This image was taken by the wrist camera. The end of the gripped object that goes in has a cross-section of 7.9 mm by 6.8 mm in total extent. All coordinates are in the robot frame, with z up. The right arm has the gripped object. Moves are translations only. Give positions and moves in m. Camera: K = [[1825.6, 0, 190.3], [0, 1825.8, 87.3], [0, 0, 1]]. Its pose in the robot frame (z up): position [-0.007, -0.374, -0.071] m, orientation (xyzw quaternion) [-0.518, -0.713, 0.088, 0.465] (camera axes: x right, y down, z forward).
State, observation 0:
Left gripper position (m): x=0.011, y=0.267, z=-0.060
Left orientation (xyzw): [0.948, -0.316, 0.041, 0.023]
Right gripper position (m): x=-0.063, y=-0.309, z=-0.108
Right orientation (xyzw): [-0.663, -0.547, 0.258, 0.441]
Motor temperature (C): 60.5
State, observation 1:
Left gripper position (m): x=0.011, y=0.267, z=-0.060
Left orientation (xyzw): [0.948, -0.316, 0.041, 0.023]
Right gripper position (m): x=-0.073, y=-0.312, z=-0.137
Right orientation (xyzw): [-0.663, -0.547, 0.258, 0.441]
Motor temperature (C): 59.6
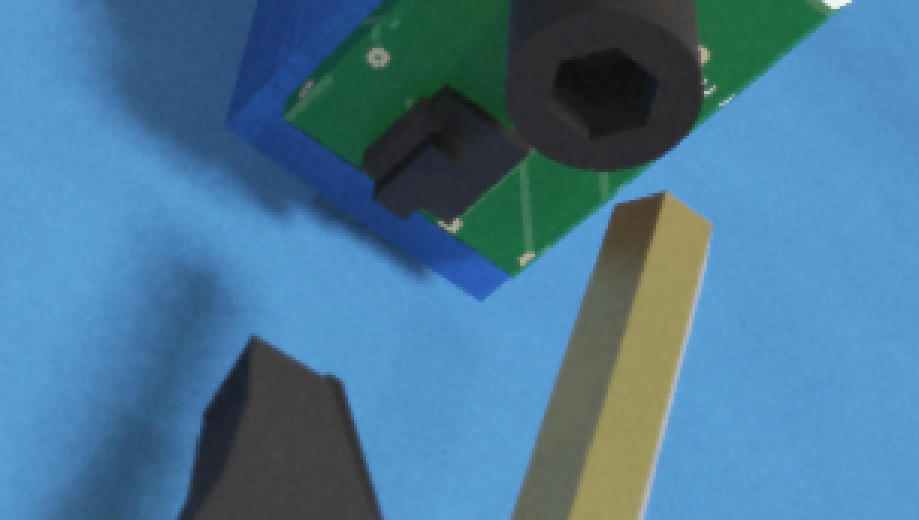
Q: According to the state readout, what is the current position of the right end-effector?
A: x=-0.073, y=-0.312, z=-0.137
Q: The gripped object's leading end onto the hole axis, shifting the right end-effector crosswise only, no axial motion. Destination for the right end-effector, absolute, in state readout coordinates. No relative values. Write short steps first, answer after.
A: Now at x=-0.073, y=-0.312, z=-0.137
Move by x=-0.001, y=-0.006, z=0.001
x: -0.073 - 0.001 = -0.074
y: -0.312 - 0.006 = -0.318
z: -0.137 + 0.001 = -0.136
=> x=-0.074, y=-0.318, z=-0.136
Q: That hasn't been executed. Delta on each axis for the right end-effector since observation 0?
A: x=-0.010, y=-0.003, z=-0.029
